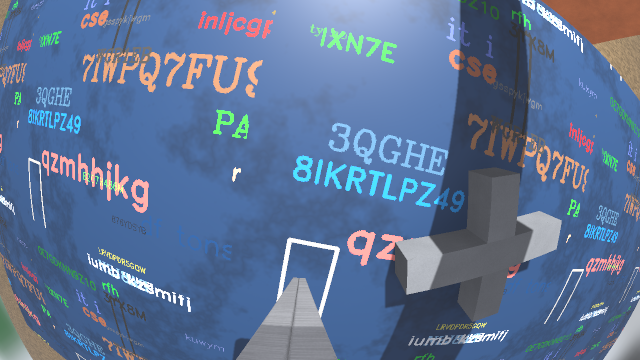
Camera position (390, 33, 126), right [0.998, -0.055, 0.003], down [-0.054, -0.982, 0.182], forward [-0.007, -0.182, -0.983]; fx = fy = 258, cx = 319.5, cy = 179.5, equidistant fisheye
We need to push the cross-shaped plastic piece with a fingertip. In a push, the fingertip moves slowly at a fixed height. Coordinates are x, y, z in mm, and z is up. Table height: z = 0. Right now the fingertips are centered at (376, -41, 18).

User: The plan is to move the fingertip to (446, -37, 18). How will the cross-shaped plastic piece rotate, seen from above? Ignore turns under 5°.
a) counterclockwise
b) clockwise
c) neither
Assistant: c
